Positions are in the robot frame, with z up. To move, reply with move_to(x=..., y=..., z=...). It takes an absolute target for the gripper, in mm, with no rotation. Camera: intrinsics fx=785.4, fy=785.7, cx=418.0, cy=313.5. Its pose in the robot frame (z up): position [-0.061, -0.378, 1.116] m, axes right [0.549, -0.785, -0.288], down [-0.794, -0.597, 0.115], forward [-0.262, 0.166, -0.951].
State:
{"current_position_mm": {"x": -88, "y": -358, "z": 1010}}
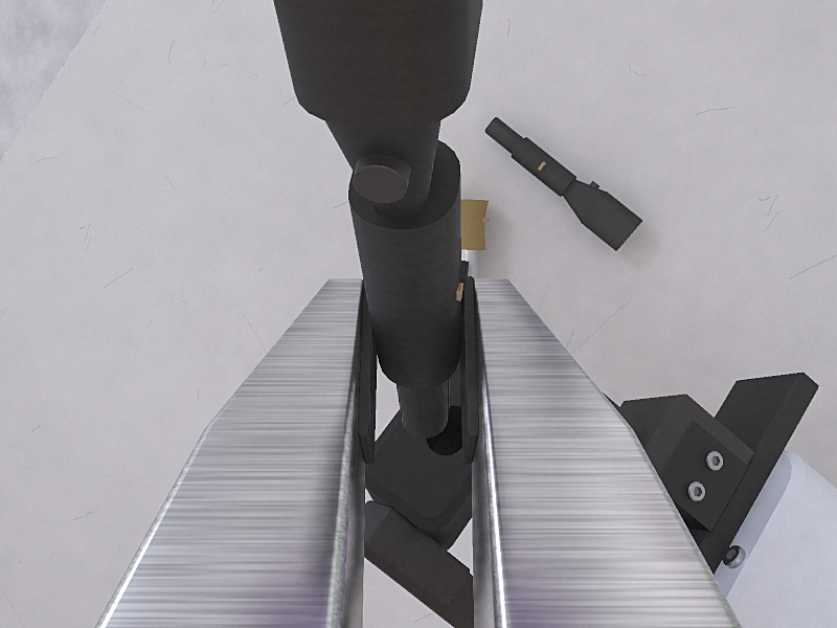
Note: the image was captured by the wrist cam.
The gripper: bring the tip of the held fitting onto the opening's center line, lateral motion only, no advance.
move_to(x=-84, y=-359, z=1007)
